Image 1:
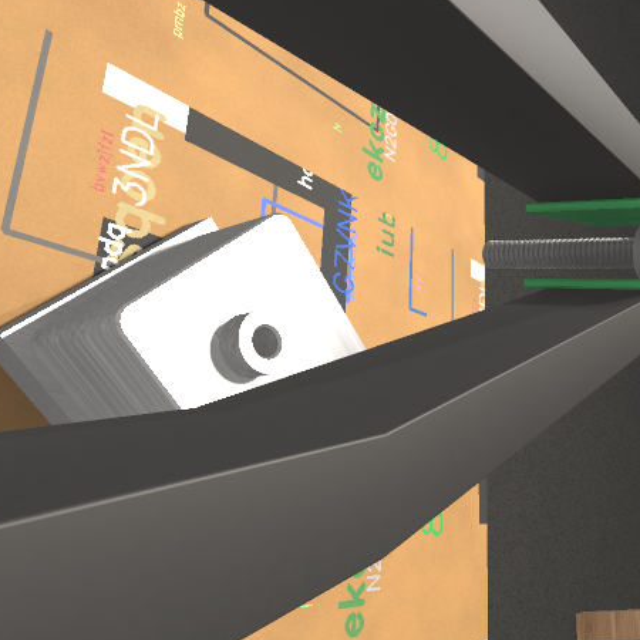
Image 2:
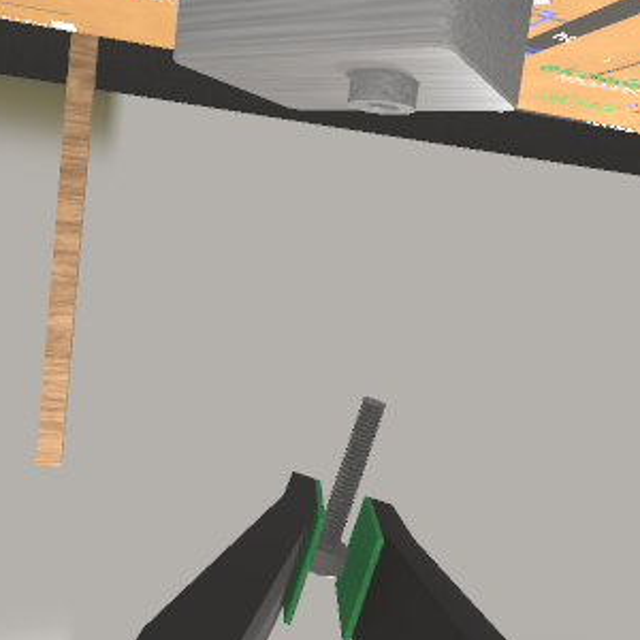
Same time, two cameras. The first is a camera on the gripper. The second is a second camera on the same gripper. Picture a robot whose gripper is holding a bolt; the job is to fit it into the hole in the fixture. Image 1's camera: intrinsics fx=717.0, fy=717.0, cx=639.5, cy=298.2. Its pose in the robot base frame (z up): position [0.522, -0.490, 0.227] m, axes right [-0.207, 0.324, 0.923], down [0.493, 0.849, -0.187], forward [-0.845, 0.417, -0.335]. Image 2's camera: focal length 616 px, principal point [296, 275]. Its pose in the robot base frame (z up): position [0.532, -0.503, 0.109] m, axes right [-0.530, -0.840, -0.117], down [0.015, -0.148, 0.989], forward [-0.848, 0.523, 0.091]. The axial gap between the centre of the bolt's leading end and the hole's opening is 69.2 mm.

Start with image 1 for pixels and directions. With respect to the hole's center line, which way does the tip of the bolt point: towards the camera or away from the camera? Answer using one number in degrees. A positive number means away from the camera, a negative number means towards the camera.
7
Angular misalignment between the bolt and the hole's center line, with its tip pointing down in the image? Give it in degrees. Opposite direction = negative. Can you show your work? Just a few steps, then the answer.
Tip at [490, 254]
30 mm back along its center line: [618, 253]
If it were straight, that would be at [622, 222]
The difference has a component of 29.5 px down in the image
At about 5.23 px/mm, that's 29.5 / 5.23 = 5.6 mm
Its tail end leans asin(5.6 / 30) = 11° that way, so its tip points up in the image
So: -11
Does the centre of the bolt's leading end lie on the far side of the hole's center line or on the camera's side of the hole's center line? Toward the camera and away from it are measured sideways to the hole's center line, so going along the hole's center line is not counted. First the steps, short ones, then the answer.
Image 1: tip at [490, 254], hole at [267, 341]
Image 2: tip at [374, 401], hole at [381, 107]
Let g be the gap along the axis, d the offset away from image 1's camera, and s the offset downward in image 1
s ≈ -7.7 mm
In image 1 it looks 43.8 mm out along the axis: 0.68 g + 0.73 d + 0.02 s = 43.8
In image 2 it looks 67.1 mm out along the axis: 0.98 g + 0.19 d + 0.01 s = 67.1
Solving: g = 69.4 mm, d = -4.4 mm
So: Camera's side
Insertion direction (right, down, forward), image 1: [-0.92, 0.19, 0.34]
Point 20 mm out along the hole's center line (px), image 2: [370, 192]
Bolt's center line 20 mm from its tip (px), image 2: [347, 480]
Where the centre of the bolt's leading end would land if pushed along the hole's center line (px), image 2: [414, 106]
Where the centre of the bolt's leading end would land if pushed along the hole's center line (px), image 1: [244, 314]
